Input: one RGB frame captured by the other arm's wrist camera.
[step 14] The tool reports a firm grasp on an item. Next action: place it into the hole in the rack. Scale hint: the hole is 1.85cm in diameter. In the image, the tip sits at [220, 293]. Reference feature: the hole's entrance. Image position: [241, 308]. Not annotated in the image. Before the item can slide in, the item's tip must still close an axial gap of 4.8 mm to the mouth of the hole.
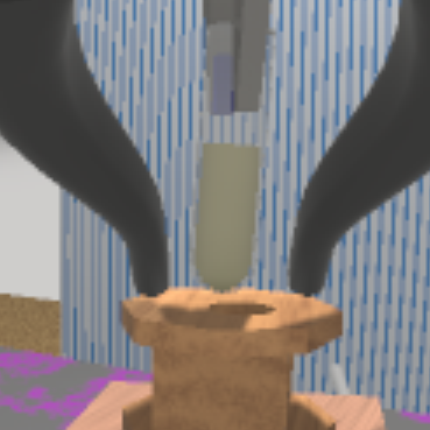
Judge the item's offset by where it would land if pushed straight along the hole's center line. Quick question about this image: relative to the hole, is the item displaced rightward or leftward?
It's displaced leftward.

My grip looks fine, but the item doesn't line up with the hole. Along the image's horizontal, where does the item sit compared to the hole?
To the left of it.

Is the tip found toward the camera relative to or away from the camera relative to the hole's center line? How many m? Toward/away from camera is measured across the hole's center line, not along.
Unclear from this view: probably between 0.016 m toward and 0.005 m away. I'd look again from closer, or from another side.

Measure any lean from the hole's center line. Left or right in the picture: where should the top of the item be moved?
Left

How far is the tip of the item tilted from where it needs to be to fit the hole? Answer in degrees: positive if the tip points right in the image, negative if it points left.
-3°

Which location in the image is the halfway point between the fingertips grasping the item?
[232, 113]

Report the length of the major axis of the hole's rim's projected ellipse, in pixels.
68 px

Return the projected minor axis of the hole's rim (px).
13 px

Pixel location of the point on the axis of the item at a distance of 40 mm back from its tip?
[232, 140]

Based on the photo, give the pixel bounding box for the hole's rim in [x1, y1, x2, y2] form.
[207, 302, 275, 315]

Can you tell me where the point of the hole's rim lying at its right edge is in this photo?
[275, 309]

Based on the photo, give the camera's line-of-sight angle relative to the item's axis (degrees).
81 degrees

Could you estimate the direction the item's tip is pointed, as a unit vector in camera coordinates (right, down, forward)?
[-0.08, 0.98, 0.15]

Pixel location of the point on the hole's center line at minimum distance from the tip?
[241, 290]
